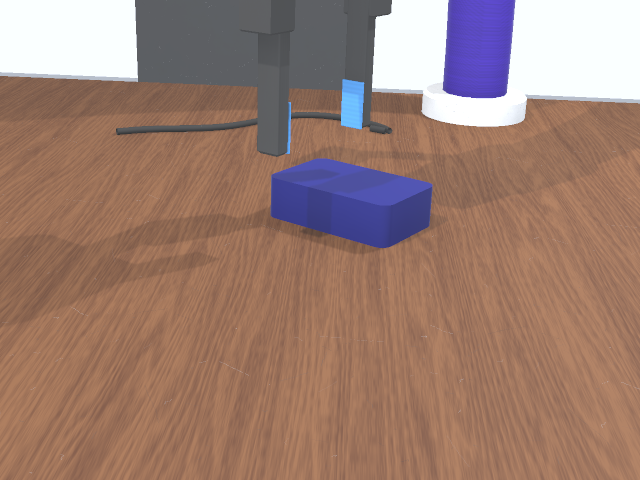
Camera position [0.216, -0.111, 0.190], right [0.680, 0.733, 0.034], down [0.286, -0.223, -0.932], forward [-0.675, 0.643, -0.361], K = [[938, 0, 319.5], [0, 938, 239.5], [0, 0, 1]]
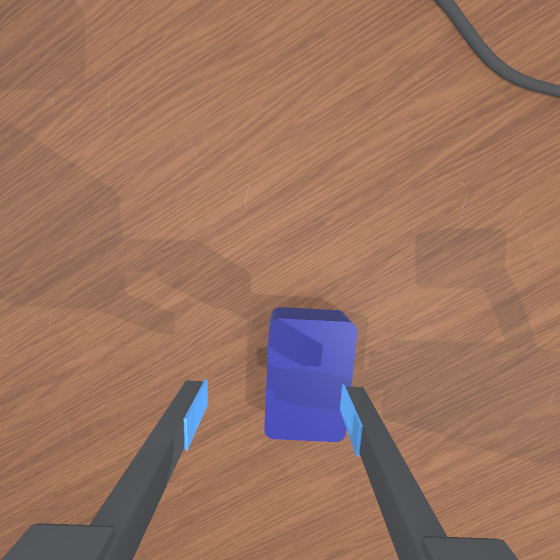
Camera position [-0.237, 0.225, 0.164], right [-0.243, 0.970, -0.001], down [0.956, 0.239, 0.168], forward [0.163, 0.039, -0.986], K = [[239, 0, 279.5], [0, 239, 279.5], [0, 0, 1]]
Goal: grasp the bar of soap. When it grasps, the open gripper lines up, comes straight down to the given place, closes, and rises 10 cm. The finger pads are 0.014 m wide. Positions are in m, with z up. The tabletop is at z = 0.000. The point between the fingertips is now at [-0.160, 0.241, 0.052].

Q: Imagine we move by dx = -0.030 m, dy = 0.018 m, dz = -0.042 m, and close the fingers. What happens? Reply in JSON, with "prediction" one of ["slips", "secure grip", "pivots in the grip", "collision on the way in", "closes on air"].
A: {"prediction": "secure grip"}

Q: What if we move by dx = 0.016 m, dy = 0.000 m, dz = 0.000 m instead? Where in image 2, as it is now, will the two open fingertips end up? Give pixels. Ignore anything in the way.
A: [201, 418] and [332, 423]

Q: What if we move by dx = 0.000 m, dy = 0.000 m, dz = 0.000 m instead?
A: [208, 392] and [341, 397]

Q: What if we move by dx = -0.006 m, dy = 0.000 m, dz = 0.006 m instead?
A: [206, 388] and [347, 393]
